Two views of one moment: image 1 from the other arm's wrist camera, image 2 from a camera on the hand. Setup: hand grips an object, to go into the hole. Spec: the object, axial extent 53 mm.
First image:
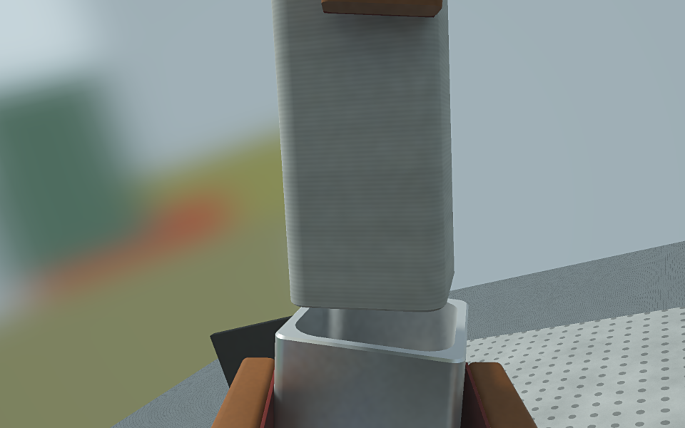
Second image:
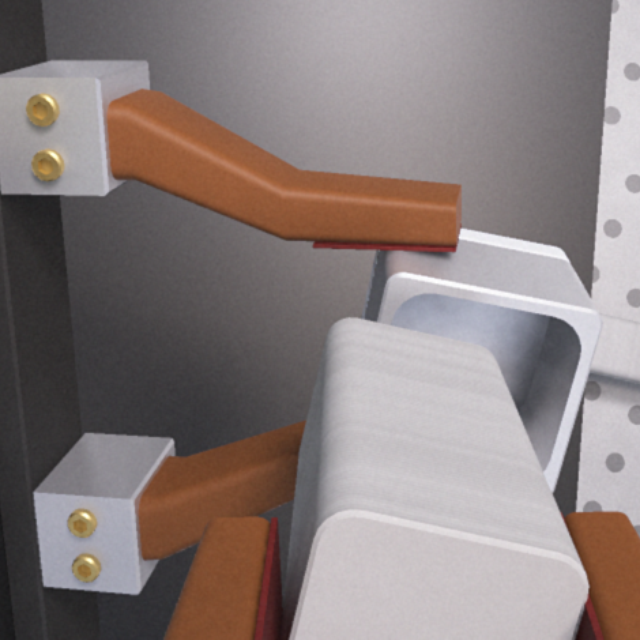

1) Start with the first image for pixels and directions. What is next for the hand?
Swing the object's back end 5° right, pivoting on its leading end. Shift the object 10.8 mm away from the camera. Then slide it straight in.

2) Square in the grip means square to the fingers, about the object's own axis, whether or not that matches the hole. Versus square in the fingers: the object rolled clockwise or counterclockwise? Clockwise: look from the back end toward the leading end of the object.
Clockwise

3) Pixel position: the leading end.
(377, 287)

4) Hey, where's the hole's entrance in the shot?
(381, 315)

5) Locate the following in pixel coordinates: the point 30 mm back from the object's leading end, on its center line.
(369, 92)

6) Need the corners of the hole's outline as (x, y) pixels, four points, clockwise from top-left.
(328, 287), (458, 302), (453, 355), (286, 332)

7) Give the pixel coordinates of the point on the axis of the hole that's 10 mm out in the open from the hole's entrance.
(384, 261)

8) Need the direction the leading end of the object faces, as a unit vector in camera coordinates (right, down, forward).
[0.05, 0.99, 0.13]

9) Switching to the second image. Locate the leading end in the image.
(397, 411)

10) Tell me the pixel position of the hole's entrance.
(472, 391)

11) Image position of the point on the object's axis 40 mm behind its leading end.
(417, 575)

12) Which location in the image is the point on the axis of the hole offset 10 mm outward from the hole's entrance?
(480, 426)

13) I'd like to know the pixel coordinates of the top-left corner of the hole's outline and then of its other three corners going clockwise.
(399, 286), (590, 323), (541, 491), (360, 457)

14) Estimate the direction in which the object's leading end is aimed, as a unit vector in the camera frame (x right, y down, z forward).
[0.01, -0.20, 0.98]

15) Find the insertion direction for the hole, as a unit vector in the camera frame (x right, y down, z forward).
[0.02, -0.29, 0.96]

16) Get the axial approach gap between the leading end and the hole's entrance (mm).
8.4 mm

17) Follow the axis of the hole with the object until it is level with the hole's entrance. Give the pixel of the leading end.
(394, 382)

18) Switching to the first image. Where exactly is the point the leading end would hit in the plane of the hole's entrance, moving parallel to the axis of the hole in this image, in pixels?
(374, 338)

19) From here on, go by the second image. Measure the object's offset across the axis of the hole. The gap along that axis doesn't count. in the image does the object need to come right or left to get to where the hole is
right

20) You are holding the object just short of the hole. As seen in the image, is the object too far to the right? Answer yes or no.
No
